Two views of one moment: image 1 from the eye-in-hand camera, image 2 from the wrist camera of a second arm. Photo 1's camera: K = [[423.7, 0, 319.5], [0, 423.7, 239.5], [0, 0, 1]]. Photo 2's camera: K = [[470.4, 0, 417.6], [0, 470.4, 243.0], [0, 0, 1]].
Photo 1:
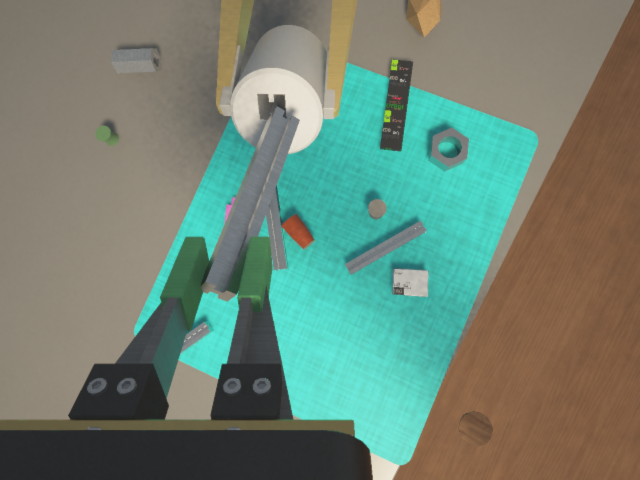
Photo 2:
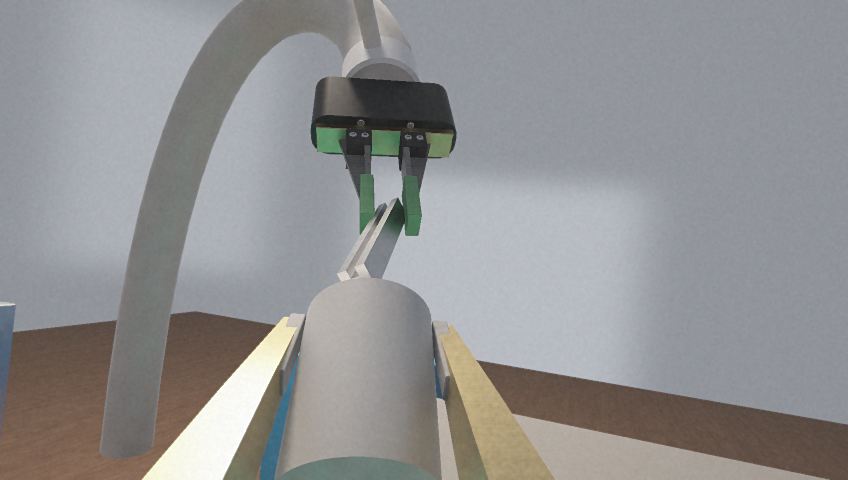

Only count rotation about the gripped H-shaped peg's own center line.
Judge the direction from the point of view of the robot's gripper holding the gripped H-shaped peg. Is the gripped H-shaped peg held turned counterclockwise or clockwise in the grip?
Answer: Clockwise
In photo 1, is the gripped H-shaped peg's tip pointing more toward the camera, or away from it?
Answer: Away
